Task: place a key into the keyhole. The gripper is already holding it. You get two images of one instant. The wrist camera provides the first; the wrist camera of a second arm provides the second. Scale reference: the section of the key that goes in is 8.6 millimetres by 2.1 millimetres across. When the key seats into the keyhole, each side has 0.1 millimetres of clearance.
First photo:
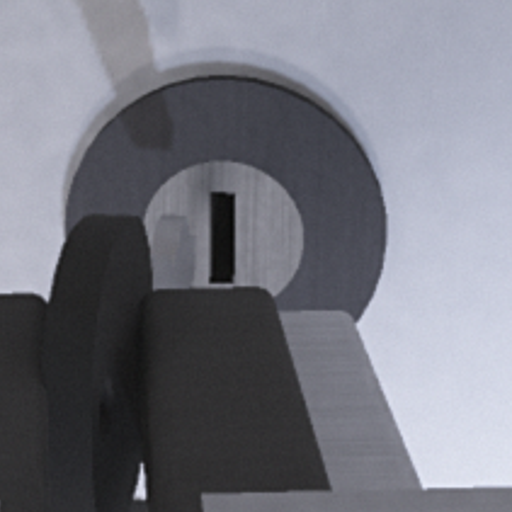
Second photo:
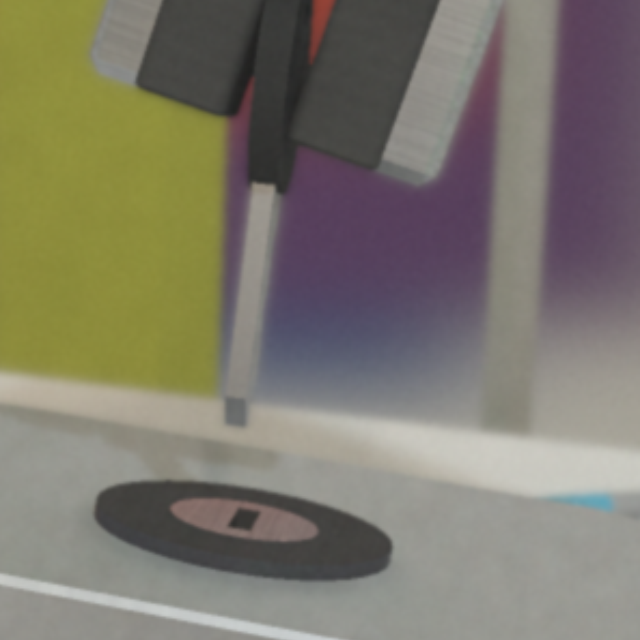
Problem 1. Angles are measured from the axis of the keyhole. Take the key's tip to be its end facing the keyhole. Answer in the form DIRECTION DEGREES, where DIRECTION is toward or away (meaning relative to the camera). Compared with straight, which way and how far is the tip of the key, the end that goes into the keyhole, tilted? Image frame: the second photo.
toward 7

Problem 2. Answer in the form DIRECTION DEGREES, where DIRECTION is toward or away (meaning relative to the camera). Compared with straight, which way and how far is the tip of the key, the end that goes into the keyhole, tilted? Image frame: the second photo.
toward 7

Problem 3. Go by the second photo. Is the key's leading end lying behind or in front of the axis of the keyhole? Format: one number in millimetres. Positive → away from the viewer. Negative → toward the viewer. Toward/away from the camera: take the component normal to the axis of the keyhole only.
2

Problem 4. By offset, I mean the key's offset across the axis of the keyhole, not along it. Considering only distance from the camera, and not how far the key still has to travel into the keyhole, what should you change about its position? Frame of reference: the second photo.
Move it closer to the camera

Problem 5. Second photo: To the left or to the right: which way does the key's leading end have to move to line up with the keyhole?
right

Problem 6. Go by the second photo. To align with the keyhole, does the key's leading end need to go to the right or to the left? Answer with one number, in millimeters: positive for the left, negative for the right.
-2

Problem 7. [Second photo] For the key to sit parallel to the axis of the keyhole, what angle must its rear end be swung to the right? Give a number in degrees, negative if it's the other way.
2

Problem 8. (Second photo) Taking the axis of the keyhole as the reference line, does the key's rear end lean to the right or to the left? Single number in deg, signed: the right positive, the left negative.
-2
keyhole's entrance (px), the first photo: (222, 238)
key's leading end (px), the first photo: (183, 250)
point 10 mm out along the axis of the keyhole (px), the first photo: (210, 279)
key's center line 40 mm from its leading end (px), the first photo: (78, 410)
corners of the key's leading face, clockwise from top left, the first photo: (171, 235), (195, 236), (195, 266), (171, 264)
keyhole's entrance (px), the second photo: (244, 519)
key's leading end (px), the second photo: (236, 425)
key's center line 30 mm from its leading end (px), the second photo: (277, 119)
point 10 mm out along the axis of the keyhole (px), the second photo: (260, 420)
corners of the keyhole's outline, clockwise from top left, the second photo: (238, 507), (261, 512), (250, 531), (226, 527)
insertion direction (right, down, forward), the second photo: [-0.15, 0.97, 0.21]
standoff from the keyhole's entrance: 9 mm
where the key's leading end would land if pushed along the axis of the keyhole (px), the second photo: (222, 510)
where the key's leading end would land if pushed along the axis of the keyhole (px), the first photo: (195, 216)

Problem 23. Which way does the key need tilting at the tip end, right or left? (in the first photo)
Left

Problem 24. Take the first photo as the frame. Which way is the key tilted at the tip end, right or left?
Right
